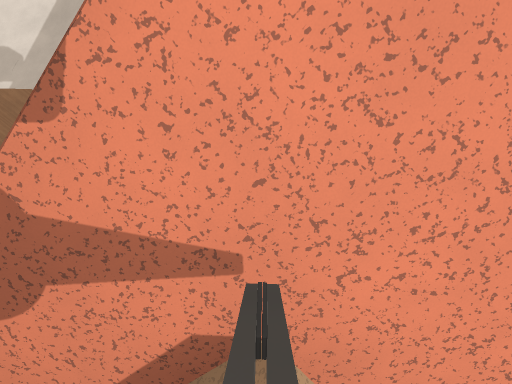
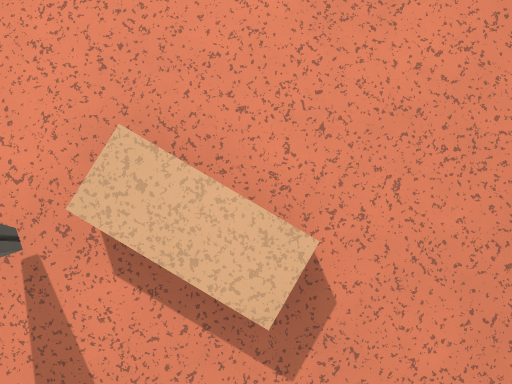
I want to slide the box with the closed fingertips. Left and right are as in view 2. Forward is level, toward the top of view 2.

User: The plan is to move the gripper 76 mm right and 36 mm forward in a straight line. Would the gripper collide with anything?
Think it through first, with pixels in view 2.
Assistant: Path of the gripper's tip: (11, 242) to (160, 172)
Height above the table: 16 mm to 16 mm
After 34 mm, a finger hits the box at (68, 210).
Answer: Yes.
